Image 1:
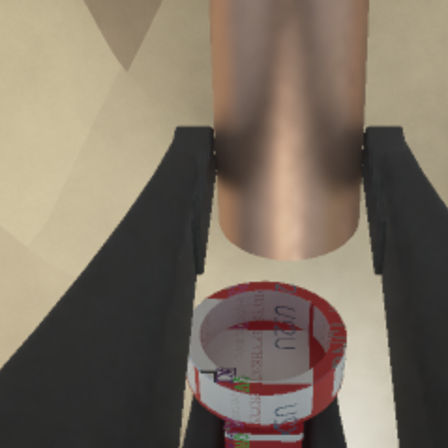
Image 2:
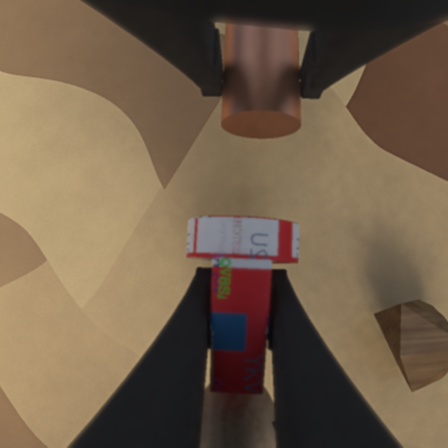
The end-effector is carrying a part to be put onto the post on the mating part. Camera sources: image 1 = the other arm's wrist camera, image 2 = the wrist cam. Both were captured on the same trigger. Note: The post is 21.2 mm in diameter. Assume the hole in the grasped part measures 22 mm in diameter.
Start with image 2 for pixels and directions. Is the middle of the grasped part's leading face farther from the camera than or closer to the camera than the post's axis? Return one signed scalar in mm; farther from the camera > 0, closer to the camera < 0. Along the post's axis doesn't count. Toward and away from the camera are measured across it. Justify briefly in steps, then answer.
Image 2: leading end at [243, 223], post at [261, 125]
Image 1: leading end at [265, 333], post at [289, 216]
Let g be the gap along the axis, d the offset away from image 2's camera, and s the offset to the right in image 2
s ≈ -3.9 mm
In image 2 it looks 24.1 mm out along the axis: 0.94 g + 0.35 d + 0.01 s = 24.1
In image 1 it looks 20.6 mm out along the axis: 0.79 g - 0.61 d + 0.01 s = 20.6
Solving: g = 25.8 mm, d = -0.4 mm
Final answer: -0.4

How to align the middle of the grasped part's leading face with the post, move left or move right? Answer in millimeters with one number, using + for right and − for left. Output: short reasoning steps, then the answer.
Leading end at [243, 223], post at [261, 125]
Gap along the axis ≈ 25.8 mm
Pushed straight on, it lands at [246, 125]
Its miss has a component of 15.0 px left
Scale that way ≈ 3.8 px/mm
Offset = 15.0 / 3.8 = 3.9 mm
Final answer: 3.9

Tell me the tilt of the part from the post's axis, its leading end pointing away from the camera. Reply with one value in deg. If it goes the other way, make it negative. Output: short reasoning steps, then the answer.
If it were straight, the part would be seen about 82° from end-on
It's seen about 83° from end-on
Its tail end leans 83 - 82 = 1° farther from the camera, so its leading end points closer to the camera
Final answer: -1

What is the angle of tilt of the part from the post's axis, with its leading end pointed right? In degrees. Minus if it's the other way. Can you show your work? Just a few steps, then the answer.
Leading end at [243, 223]
50 mm back along its center line: [235, 420]
If it were straight, that would be at [240, 421]
The difference has a component of 5.0 px left
At about 4.12 px/mm, that's 5.0 / 4.12 = 1.2 mm
Its tail end leans asin(1.2 / 50) = 1° that way, so its leading end points right
Final answer: 1

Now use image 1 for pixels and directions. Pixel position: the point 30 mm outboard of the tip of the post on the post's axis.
[289, 349]

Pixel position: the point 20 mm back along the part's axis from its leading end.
[264, 403]

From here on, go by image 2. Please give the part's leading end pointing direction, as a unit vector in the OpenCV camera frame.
[0.04, -0.96, 0.29]

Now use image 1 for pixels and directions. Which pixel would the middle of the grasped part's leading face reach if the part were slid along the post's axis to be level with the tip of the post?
[262, 216]

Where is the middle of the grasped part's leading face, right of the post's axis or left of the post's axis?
Left
